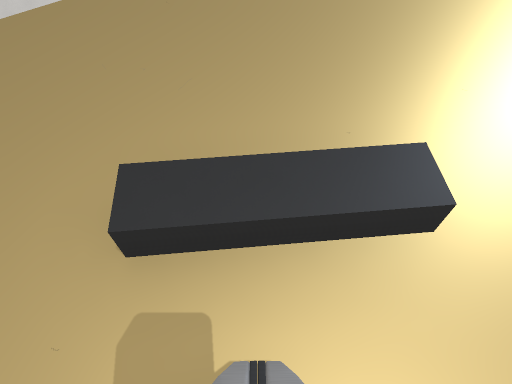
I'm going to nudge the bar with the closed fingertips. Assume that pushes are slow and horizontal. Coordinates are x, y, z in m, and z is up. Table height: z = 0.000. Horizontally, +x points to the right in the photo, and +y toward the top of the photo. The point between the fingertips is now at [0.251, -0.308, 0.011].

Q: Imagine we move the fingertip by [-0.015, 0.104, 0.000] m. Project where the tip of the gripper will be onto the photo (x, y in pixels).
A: [227, 138]

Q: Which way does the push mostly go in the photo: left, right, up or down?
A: up

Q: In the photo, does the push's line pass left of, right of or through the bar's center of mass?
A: Left of it

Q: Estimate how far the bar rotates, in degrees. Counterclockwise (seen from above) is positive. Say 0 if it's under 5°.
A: -44

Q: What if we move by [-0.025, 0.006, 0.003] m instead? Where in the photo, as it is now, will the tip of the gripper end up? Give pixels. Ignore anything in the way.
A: [184, 344]

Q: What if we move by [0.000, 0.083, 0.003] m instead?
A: [257, 166]
